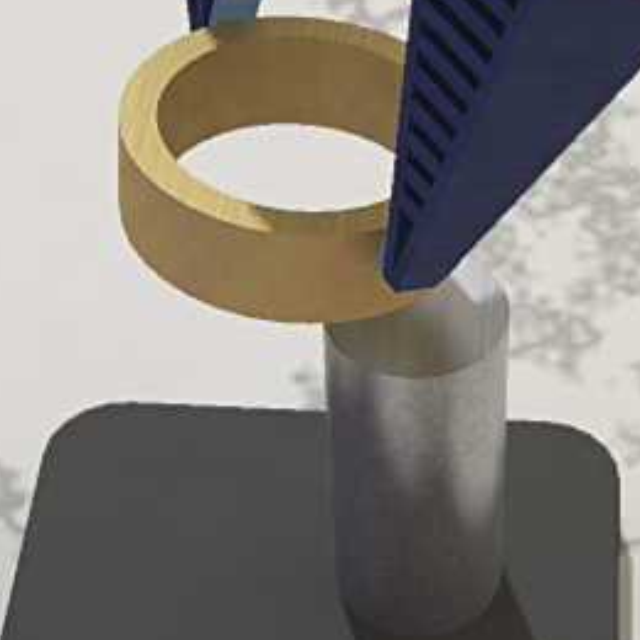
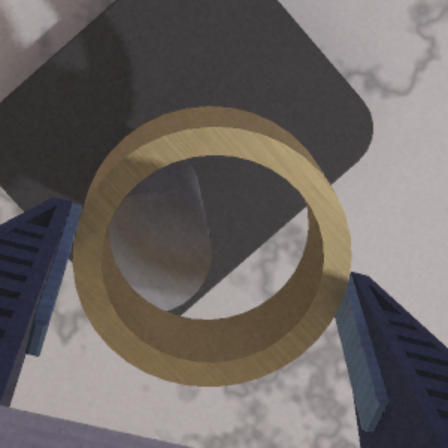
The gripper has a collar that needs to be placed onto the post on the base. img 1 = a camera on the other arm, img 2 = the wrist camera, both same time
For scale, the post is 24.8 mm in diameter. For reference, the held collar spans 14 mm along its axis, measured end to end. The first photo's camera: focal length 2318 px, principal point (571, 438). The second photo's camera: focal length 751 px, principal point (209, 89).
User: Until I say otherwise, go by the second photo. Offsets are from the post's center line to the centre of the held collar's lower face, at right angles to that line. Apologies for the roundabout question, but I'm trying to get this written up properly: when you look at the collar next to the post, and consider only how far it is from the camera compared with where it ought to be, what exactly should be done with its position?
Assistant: Move it farther from the camera
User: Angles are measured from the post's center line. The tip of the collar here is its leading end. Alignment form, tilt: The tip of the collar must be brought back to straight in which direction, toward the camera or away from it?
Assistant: The tip must be brought back 6.6° away from the camera.
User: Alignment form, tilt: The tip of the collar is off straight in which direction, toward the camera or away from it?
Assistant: The tip is off straight by 6.6° toward the camera.
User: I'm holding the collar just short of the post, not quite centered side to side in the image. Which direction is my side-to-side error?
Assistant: Rightward.
